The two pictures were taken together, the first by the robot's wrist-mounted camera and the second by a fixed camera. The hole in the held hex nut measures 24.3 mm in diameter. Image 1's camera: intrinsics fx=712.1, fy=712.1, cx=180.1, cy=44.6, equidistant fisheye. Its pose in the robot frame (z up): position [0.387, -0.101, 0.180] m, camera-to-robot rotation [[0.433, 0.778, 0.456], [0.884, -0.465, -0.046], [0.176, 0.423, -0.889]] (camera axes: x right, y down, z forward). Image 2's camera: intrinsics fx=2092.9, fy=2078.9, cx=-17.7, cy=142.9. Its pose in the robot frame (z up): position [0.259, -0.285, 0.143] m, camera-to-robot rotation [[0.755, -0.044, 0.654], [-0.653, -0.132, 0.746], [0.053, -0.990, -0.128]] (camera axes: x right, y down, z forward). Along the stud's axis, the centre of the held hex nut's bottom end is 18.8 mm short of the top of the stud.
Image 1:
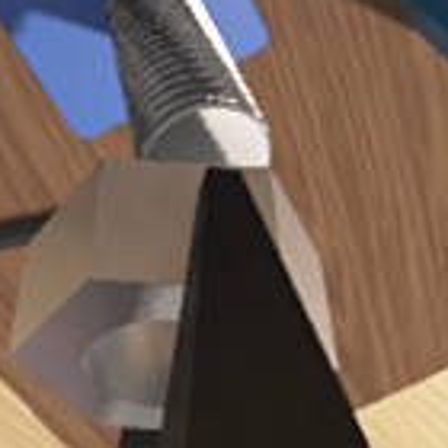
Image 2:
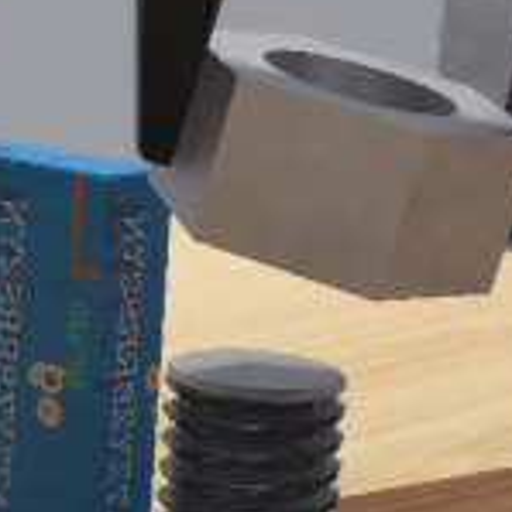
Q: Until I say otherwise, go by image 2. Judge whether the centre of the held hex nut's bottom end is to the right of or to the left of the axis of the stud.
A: right
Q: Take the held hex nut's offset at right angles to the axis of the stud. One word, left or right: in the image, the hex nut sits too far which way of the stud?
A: right
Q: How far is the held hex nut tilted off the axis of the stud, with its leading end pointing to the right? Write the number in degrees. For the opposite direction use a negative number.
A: -12
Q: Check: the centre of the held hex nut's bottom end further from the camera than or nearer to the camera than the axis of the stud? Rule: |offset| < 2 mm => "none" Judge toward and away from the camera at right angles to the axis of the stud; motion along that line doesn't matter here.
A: nearer
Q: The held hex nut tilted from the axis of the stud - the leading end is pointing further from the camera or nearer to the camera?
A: further
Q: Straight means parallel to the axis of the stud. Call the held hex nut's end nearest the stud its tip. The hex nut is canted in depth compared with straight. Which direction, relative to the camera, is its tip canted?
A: Away from the camera
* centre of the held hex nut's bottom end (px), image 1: [175, 252]
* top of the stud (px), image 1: [207, 163]
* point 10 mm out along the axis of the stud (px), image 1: [220, 198]
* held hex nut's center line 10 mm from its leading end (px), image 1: [175, 306]
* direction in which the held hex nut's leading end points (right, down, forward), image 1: [0.00, -0.56, 0.83]
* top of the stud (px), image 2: [256, 368]
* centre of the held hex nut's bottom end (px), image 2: [313, 237]
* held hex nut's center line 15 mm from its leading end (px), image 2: [348, 123]
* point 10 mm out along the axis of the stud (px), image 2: [262, 292]
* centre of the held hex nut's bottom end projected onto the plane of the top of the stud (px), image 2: [302, 384]
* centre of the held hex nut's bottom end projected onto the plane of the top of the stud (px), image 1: [157, 180]
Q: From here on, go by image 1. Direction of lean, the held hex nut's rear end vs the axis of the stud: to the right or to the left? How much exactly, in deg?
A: 12° left
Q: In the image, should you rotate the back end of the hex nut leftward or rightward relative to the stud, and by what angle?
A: Rightward, 12°
